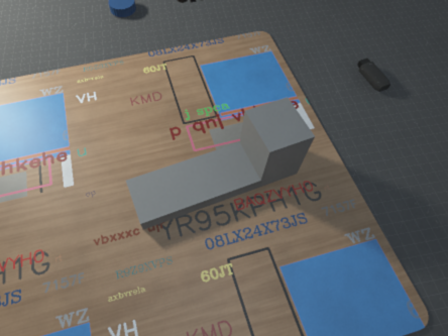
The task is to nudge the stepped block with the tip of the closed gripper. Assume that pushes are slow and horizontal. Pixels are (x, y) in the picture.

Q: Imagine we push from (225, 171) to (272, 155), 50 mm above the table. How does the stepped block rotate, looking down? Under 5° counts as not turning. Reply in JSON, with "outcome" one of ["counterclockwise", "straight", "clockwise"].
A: {"outcome": "counterclockwise"}
